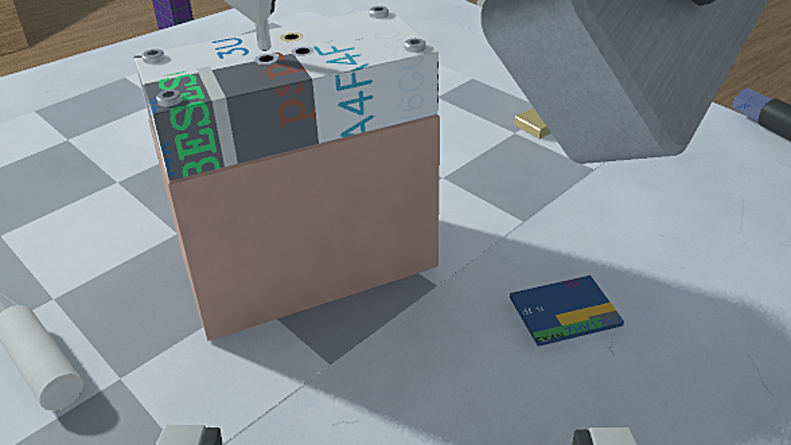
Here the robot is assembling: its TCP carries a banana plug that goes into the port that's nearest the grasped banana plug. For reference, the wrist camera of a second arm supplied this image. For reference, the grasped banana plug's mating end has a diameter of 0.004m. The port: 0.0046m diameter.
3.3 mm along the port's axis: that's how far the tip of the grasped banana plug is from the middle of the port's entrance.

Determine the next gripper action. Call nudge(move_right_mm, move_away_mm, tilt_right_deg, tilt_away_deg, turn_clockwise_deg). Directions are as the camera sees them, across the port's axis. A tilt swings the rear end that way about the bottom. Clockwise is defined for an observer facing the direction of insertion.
nudge(0.0, 0.0, 0, 0, 0)
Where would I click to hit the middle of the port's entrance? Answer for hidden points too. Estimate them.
x=266, y=58
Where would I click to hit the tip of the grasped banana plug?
x=265, y=48
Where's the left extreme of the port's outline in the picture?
x=258, y=59
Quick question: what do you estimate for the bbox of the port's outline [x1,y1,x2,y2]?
[258, 55, 273, 62]
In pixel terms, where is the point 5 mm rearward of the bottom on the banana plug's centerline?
x=262, y=33
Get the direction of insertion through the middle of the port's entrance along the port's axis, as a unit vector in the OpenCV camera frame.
[0.03, 0.82, 0.57]
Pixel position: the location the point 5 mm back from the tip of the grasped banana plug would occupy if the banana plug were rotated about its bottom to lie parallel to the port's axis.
x=262, y=33
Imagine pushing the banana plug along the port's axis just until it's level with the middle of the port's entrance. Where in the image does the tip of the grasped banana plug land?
x=266, y=58
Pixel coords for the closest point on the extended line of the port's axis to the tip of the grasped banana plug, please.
x=264, y=48
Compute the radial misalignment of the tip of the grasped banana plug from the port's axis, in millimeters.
0.0
